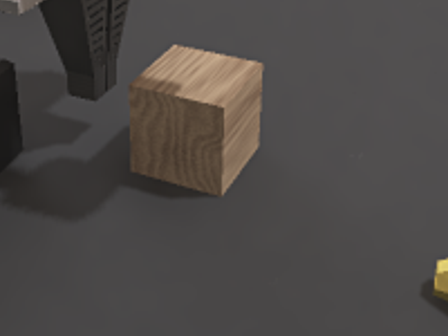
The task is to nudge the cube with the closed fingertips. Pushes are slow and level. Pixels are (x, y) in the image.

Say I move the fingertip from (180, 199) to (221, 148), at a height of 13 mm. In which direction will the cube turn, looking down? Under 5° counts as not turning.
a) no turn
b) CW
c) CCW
c

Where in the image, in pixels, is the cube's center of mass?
(197, 117)
